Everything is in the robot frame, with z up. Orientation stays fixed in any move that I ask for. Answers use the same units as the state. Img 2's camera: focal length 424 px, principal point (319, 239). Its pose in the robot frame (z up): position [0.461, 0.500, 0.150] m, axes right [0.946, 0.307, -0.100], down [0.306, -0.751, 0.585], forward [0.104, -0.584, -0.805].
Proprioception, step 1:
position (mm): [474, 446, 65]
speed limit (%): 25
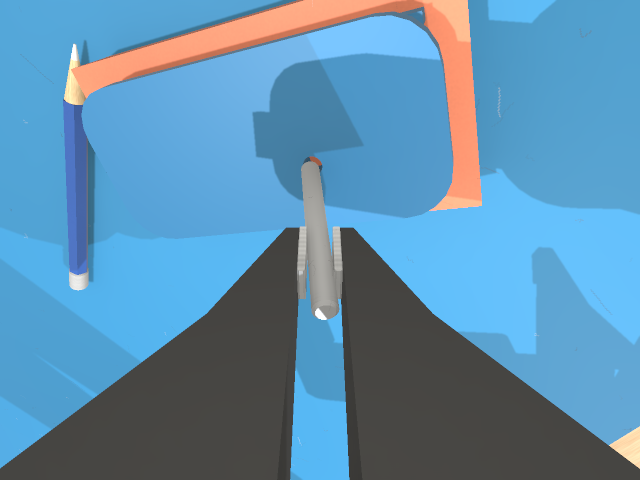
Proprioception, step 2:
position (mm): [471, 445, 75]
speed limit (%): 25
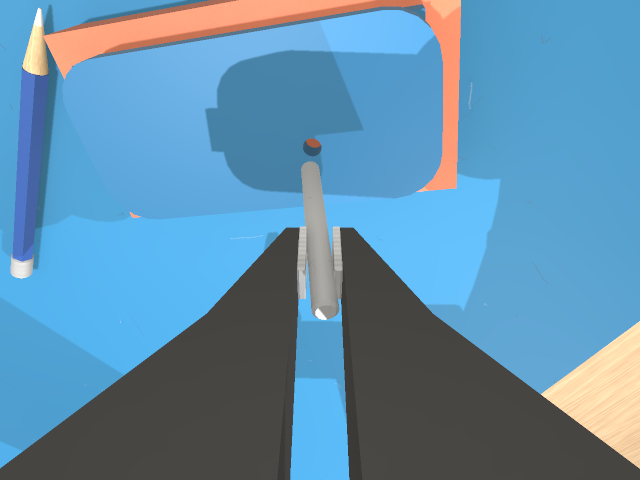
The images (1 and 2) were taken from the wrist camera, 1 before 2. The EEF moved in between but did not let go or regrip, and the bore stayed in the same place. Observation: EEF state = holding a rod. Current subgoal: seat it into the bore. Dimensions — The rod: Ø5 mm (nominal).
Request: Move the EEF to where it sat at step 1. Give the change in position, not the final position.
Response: [3, 1, -10]
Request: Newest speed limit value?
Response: 25%
